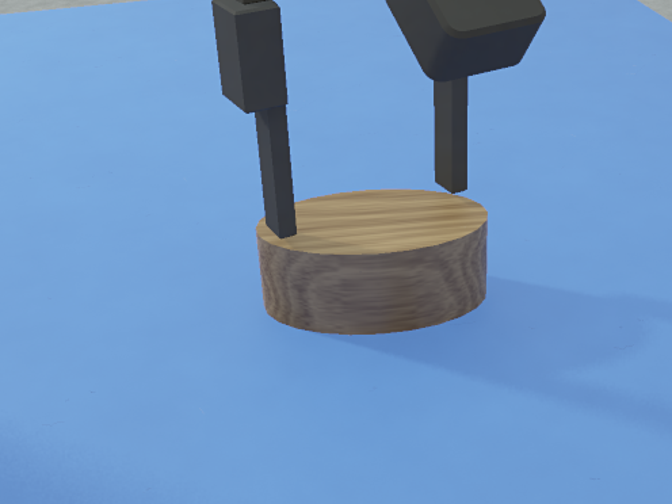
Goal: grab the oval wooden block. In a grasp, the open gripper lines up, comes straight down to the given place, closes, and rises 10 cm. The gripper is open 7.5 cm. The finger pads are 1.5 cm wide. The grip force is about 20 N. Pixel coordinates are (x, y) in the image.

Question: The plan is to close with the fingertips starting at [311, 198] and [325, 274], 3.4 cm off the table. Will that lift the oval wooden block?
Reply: Yes
